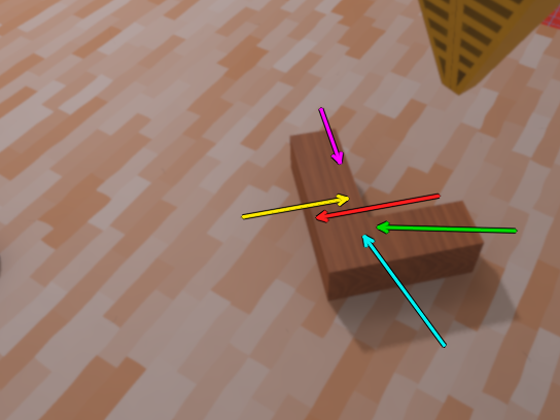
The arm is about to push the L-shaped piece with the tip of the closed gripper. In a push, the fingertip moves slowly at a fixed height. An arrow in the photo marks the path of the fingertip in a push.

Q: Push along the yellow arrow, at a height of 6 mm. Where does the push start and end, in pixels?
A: From [243, 216] to [346, 198]

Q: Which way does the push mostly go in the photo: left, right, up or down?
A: right

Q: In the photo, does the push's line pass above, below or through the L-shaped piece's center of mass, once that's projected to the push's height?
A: Above it

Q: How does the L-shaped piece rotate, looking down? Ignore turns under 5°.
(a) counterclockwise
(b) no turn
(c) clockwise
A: c
